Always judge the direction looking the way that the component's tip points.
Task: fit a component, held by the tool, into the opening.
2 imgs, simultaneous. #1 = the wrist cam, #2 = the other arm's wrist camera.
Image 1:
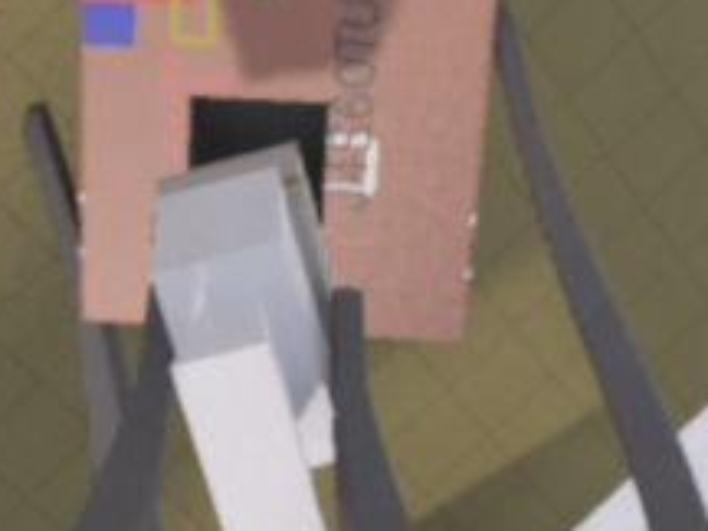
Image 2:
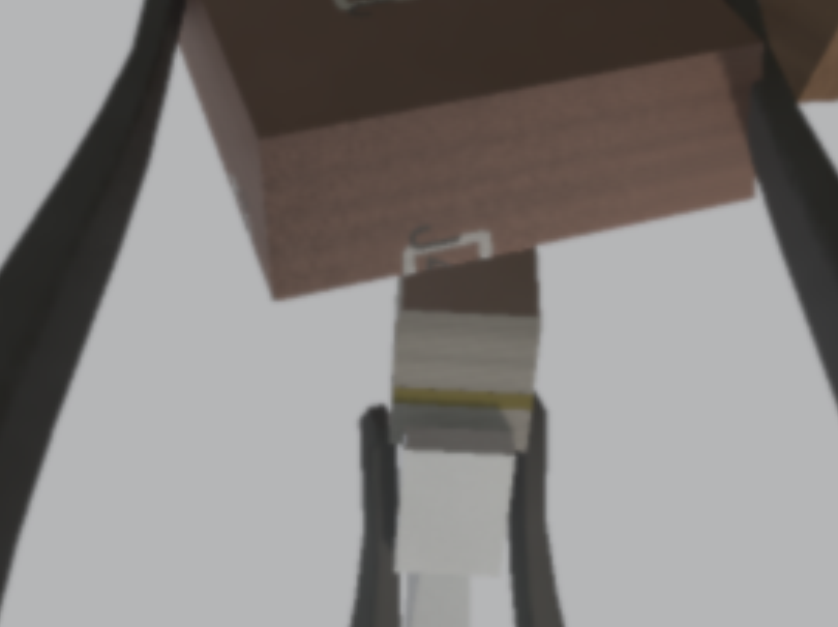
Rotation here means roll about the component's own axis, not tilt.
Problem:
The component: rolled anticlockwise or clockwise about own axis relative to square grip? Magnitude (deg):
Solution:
anticlockwise, 18°
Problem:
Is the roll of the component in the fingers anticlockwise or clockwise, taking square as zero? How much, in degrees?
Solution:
anticlockwise, 18°
